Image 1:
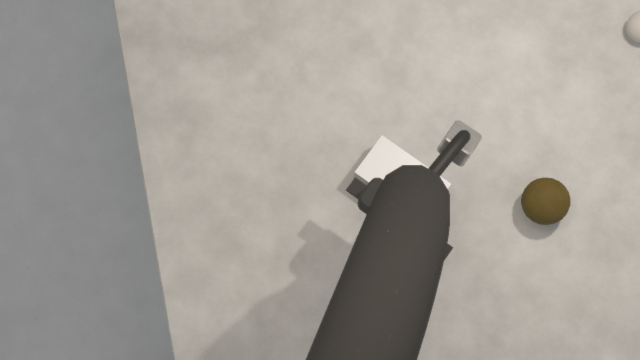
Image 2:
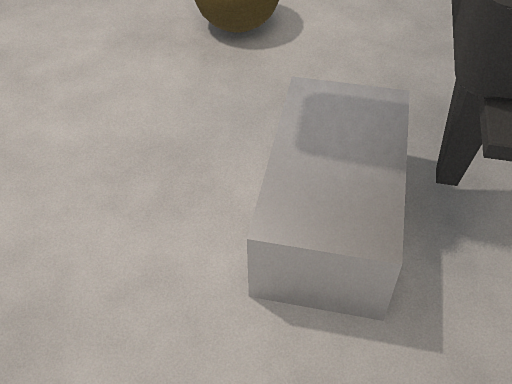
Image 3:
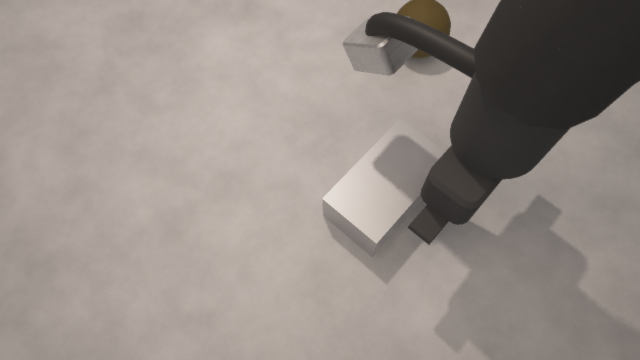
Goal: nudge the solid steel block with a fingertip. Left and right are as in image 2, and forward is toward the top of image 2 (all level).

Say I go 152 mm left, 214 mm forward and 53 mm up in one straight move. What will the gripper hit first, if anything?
The solid steel block
